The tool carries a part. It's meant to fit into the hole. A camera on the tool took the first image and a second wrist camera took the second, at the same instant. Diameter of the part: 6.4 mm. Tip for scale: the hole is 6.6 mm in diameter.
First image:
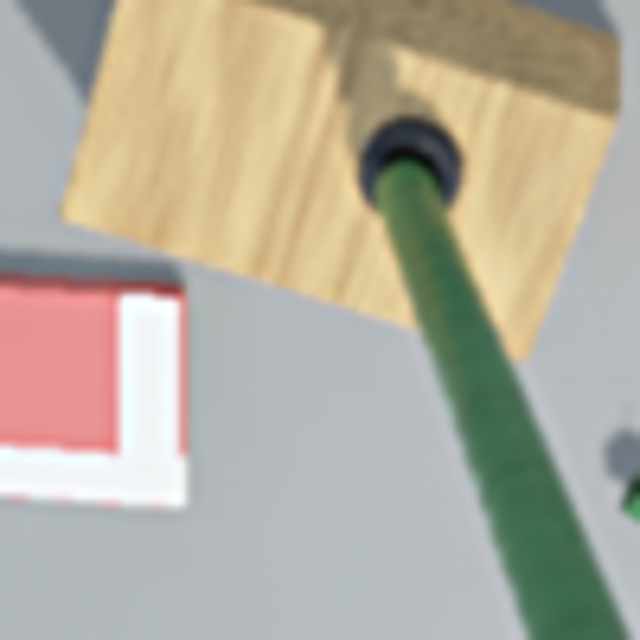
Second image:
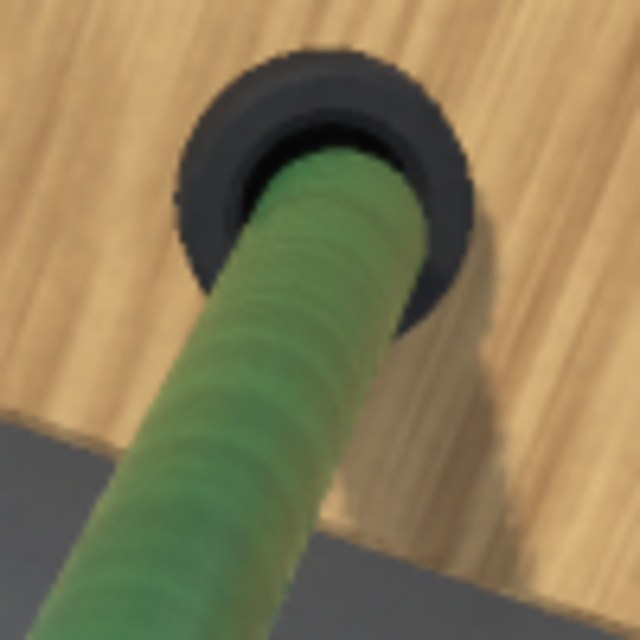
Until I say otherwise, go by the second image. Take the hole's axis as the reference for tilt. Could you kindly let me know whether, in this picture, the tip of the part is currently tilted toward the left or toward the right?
The tip is tilted toward the right.
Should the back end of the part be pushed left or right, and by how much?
Right, 12.8°
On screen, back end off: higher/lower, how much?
Lower, 4.5°
